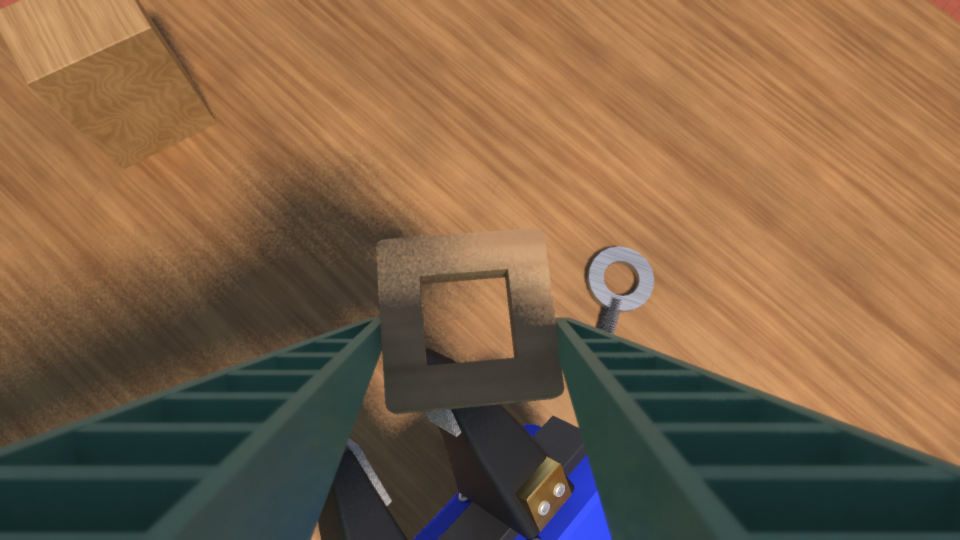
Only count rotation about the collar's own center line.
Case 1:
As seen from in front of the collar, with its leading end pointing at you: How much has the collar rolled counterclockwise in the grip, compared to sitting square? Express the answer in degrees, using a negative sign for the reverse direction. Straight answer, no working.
-6
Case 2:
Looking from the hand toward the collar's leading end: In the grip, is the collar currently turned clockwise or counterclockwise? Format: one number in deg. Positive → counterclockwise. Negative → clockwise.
6
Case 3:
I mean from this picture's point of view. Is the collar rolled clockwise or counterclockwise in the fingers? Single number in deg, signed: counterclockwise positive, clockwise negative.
6
